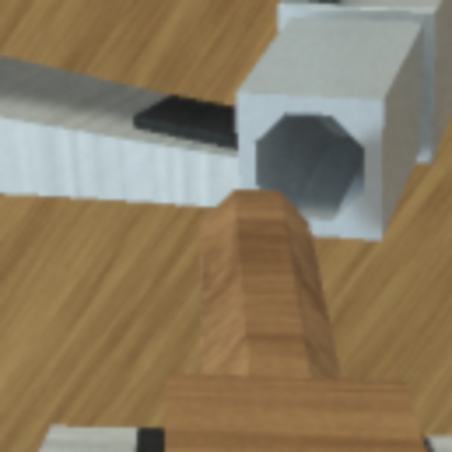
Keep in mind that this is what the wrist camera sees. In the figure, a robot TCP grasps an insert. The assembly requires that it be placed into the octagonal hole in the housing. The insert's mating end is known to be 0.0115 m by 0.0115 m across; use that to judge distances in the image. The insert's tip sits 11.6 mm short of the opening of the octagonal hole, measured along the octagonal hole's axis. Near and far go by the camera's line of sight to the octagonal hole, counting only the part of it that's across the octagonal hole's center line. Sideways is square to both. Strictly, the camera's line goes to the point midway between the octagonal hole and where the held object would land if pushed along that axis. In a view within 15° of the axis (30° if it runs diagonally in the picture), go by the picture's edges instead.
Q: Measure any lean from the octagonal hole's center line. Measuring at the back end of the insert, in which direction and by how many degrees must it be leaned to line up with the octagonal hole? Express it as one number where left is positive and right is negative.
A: +10.6°
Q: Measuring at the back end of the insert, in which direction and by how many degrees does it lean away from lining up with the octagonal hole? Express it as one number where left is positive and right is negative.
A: -10.6°
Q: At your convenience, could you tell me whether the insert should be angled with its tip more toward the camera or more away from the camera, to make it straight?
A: Toward
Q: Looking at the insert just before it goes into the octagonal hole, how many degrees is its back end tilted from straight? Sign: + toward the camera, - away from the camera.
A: +14.8°
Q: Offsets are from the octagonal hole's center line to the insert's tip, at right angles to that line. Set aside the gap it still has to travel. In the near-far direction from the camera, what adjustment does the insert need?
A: Move it nearer the camera.
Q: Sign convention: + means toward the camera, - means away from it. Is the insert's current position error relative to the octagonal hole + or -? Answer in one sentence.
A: The error is -.
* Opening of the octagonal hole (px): (309, 167)
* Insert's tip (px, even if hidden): (254, 241)
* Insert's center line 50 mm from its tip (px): (274, 431)
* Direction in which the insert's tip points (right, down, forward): [0.00, -0.46, 0.89]
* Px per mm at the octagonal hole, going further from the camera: 8.2
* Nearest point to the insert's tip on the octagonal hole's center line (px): (285, 210)
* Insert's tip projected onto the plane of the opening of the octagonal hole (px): (279, 197)
